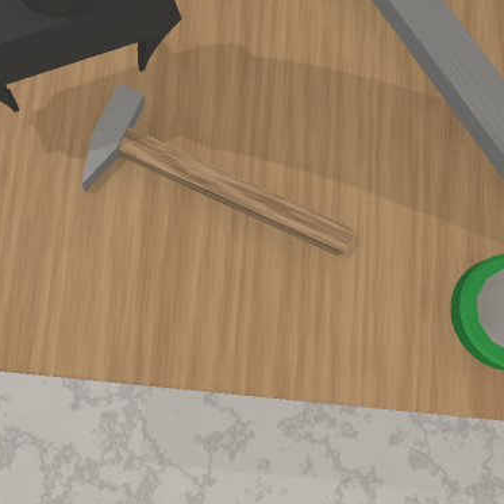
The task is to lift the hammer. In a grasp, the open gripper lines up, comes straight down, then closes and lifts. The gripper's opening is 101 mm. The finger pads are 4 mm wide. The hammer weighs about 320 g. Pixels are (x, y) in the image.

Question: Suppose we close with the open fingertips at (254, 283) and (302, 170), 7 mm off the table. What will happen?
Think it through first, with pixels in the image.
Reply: Way in: clear.
The fingers overlap it by 10 mm from their tips.
Width at the pads: 19 mm
Once gripped, the pads press on it about 5° from head-on.
Weight: about 320 g
Center of mass: (128, 139), 139 mm horizontally from the middle of where it's gripped
That's more twist than the pads can resist.
Answer: It swings in the fingers, since they grip too far from its center of mass.
